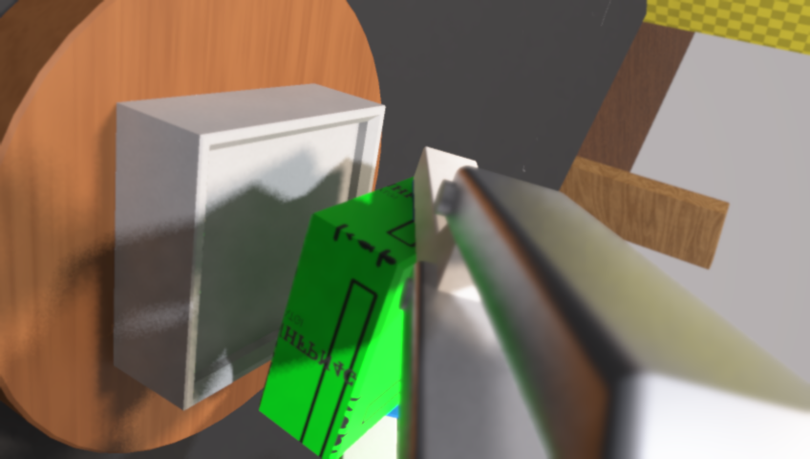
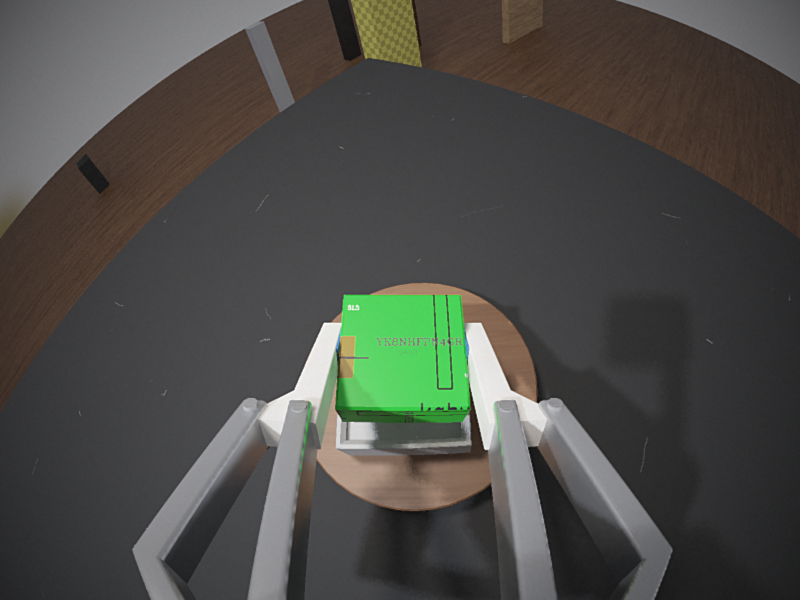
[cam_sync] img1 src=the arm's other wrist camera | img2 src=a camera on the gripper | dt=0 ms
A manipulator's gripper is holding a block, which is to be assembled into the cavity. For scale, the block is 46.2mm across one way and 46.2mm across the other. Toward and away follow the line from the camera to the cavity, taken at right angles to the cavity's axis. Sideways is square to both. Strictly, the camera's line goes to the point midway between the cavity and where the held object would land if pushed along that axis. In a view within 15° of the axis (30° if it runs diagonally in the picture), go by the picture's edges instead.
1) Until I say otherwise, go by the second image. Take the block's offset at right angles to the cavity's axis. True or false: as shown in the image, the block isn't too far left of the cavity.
True
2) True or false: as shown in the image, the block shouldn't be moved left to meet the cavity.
False
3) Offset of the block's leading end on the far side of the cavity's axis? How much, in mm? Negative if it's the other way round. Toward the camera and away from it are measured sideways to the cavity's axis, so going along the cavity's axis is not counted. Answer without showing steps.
0.3
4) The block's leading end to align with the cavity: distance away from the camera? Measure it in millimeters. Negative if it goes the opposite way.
-0.3
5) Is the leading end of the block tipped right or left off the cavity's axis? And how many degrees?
Left, 8°
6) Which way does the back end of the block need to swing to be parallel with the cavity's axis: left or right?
Left
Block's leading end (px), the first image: (350, 279)
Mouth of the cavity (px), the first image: (294, 245)
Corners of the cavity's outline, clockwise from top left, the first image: (217, 154), (374, 123), (345, 306), (200, 387)
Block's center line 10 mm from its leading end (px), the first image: (387, 302)
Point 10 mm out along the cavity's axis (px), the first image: (329, 261)
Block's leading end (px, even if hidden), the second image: (402, 368)
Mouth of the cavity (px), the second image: (401, 383)
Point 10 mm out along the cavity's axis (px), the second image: (397, 376)
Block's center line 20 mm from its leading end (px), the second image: (402, 347)
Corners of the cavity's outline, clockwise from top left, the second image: (350, 336), (455, 328), (461, 436), (344, 439)
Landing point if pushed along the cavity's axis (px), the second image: (407, 380)
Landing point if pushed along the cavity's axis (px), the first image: (297, 254)
